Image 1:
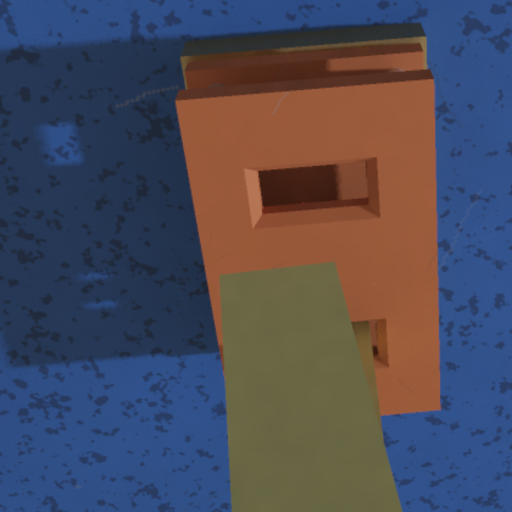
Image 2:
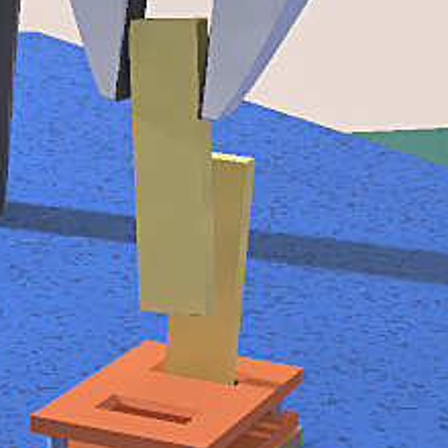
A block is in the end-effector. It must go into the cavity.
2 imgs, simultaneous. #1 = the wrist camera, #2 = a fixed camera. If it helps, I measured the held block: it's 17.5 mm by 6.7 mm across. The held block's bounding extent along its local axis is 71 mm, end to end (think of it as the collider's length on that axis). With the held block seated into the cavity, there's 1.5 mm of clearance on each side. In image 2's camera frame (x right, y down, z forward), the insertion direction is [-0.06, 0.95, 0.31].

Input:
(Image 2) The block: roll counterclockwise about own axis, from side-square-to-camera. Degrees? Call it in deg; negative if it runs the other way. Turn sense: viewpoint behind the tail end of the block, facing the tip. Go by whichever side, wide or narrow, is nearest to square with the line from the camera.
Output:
-24.1
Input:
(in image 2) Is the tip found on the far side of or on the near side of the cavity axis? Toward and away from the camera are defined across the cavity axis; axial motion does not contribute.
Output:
Near side
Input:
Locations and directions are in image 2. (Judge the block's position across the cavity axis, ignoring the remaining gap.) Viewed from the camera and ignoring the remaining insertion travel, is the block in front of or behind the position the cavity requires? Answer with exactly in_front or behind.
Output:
in_front
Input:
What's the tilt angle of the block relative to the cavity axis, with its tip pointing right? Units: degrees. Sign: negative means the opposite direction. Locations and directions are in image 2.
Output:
6.6
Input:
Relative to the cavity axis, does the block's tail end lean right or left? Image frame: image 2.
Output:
Left
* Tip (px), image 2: (177, 310)
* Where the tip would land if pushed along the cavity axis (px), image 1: (281, 189)
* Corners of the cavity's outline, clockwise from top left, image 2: (103, 406), (118, 397), (193, 411), (180, 421)
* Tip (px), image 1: (278, 284)
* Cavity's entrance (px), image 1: (313, 193)
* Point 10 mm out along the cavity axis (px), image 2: (152, 370)
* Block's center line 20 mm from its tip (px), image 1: (293, 383)
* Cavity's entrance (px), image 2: (148, 409)
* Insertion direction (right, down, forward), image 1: [-0.06, -0.42, 0.91]
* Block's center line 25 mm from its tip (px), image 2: (174, 210)
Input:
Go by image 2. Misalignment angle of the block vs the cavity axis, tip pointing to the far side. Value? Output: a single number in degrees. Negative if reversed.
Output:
-2.5
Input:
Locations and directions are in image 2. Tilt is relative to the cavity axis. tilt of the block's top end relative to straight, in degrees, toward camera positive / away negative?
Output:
-2.5°
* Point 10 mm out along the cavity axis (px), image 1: (314, 225)
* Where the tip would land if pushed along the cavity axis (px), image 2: (168, 414)
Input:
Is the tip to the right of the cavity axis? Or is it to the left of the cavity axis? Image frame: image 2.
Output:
Right
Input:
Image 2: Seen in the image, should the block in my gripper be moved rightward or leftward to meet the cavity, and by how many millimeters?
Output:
Leftward, 5.0 mm
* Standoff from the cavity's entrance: 2.68 cm
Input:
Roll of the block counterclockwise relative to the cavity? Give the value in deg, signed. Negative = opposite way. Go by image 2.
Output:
-3.7
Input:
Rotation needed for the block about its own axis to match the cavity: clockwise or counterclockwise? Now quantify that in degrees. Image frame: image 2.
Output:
3.7° counterclockwise
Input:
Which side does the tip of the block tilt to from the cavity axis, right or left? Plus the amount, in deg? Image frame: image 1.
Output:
7.0° left
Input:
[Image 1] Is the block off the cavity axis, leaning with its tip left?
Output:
Yes
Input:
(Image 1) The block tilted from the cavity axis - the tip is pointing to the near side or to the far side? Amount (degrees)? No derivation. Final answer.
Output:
0.4° to the far side
